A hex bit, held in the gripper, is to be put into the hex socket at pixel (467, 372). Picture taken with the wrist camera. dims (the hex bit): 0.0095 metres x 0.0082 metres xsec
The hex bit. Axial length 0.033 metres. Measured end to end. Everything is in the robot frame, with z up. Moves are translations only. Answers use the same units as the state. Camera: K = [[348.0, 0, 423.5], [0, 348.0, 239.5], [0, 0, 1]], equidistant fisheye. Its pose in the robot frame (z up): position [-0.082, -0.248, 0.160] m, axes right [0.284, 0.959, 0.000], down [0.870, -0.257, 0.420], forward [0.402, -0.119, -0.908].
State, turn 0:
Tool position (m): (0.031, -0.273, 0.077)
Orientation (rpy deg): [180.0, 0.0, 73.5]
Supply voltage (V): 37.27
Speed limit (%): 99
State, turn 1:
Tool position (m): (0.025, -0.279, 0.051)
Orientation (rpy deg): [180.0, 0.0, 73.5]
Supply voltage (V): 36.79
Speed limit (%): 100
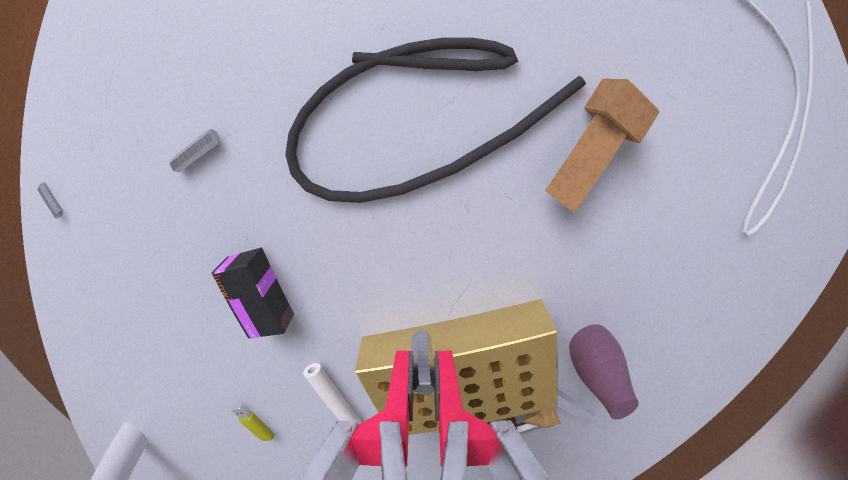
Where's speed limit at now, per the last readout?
100%
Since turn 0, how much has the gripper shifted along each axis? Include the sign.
(-0.006, -0.006, -0.026)
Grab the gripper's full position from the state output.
(0.025, -0.279, 0.051)
